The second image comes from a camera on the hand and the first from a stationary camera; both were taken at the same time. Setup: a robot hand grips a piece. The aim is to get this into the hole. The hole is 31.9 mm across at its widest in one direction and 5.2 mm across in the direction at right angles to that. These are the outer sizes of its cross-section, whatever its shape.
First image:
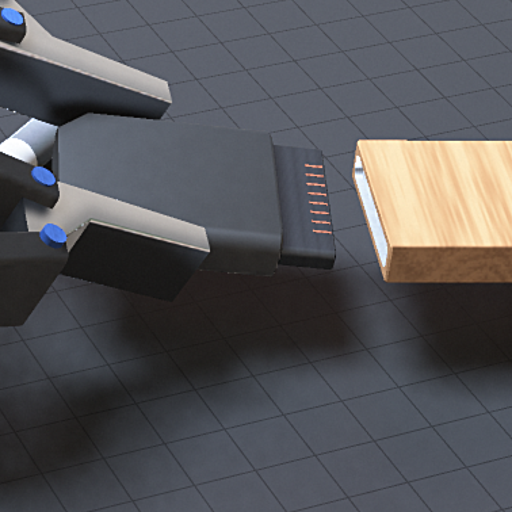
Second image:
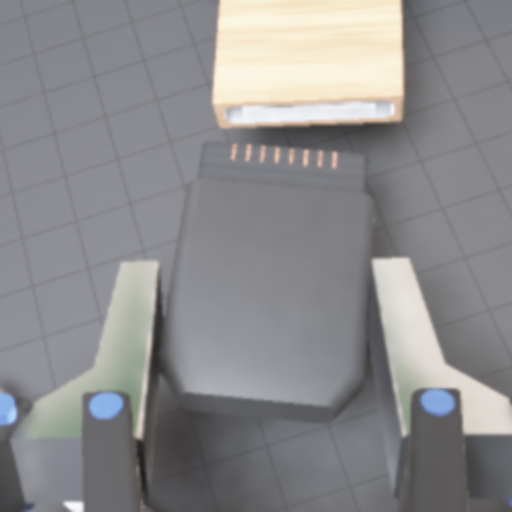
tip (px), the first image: [326, 208]
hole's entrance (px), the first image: [370, 209]
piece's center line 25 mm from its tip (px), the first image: [198, 195]
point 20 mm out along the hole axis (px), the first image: [266, 209]
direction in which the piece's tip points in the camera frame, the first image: [0.99, 0.10, 0.08]
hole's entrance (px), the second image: [308, 112]
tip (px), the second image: [284, 154]
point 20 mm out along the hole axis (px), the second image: [305, 203]
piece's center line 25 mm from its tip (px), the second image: [272, 265]
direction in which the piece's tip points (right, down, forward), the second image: [0.11, -0.87, 0.48]
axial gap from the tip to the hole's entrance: 7.4 mm
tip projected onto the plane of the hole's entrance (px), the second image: [285, 121]
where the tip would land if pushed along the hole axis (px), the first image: [364, 208]
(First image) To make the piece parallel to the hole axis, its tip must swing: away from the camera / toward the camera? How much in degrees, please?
0°
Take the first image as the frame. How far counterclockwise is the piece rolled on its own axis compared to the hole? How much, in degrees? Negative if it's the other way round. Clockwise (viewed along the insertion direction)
-7
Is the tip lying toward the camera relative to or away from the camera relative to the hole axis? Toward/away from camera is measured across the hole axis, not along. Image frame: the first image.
away
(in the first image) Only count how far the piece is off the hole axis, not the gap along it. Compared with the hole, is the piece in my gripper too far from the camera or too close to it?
It's too far from the camera.
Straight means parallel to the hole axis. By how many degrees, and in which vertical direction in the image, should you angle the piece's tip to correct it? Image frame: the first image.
6° up
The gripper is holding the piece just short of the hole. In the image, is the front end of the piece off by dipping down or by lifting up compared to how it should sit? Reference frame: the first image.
down
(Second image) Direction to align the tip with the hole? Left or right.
right
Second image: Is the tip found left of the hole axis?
yes
